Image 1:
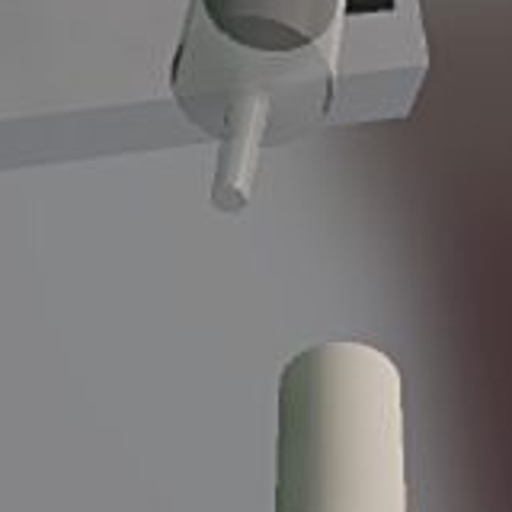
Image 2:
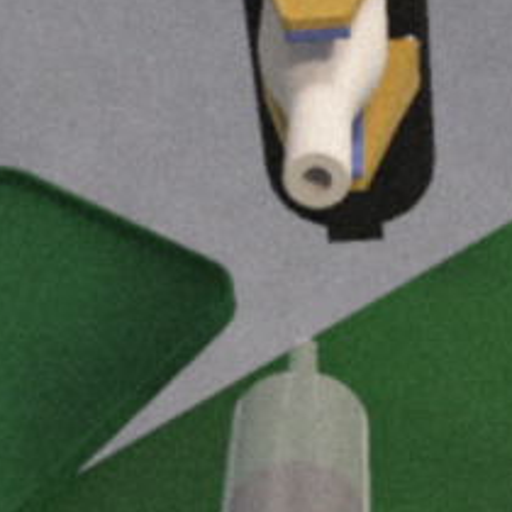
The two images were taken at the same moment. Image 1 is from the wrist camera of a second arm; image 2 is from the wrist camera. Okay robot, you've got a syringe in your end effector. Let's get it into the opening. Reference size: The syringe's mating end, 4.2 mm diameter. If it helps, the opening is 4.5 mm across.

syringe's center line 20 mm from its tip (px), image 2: [299, 431]
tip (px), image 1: [228, 199]
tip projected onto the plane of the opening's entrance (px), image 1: [213, 402]

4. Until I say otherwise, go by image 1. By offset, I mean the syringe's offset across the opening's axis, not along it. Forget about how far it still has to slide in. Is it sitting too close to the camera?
No

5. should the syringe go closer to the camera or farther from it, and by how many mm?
closer to the camera, 2.6 mm
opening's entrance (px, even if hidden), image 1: [339, 382]
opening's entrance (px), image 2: [316, 180]
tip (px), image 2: [303, 346]
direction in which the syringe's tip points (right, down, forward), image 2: [-0.03, -0.56, 0.83]
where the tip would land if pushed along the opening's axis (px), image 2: [309, 241]
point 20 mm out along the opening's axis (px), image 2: [313, 253]
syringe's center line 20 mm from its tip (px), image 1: [252, 78]

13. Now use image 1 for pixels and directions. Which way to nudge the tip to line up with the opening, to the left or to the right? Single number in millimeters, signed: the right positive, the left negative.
10.4

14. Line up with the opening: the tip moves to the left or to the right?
right
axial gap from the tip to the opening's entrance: 27.0 mm
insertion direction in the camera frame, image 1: [0.07, 0.61, -0.79]

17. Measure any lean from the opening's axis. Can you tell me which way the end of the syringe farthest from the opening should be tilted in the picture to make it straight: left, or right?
Left
